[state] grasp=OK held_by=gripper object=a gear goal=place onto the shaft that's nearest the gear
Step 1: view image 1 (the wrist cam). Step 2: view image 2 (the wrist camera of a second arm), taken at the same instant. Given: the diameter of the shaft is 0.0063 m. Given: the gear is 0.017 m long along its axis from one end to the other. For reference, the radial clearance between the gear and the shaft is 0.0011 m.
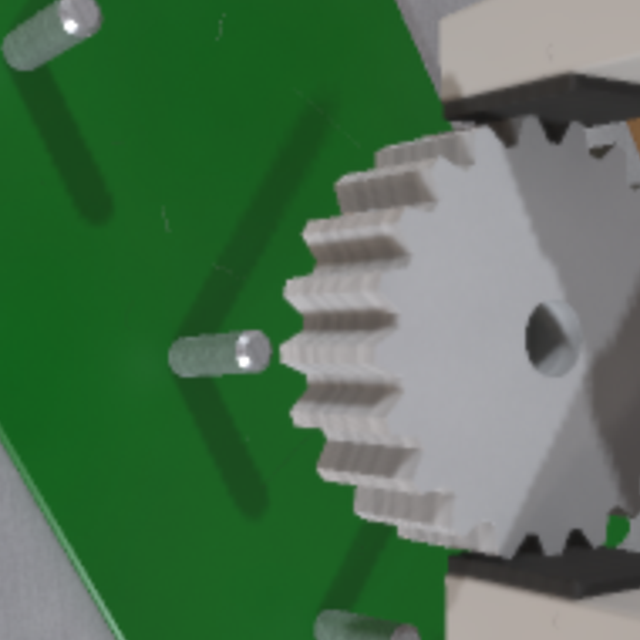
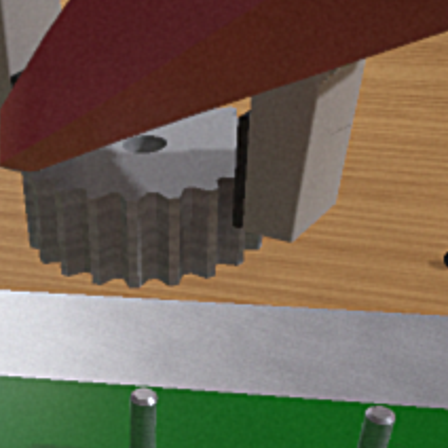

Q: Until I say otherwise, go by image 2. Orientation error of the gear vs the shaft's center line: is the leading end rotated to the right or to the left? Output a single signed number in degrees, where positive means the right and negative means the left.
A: 2

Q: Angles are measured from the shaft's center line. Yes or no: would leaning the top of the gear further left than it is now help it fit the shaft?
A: no

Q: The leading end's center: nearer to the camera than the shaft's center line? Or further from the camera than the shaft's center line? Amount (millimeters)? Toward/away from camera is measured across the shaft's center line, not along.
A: 0.4 mm further

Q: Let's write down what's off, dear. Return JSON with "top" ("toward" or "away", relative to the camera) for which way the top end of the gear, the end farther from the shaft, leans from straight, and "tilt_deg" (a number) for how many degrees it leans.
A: {"top": "away", "tilt_deg": 2}

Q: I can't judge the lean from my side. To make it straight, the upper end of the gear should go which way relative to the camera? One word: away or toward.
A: toward
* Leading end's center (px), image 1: [451, 339]
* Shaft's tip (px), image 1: [257, 350]
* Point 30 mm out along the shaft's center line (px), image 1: [380, 339]
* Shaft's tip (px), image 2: [143, 393]
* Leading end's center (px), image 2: [146, 226]
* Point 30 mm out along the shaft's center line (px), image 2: [147, 285]
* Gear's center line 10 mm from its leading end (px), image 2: [145, 179]
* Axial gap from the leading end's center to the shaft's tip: 44.0 mm
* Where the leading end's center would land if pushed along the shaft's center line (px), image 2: [140, 392]
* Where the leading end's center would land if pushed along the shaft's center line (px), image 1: [258, 356]

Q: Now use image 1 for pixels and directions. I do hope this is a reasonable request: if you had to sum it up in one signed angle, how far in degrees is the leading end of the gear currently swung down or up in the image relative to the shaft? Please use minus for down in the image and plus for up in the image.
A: +3°

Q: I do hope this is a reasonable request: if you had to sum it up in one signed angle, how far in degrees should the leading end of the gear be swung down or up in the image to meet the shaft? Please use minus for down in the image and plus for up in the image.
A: -3°
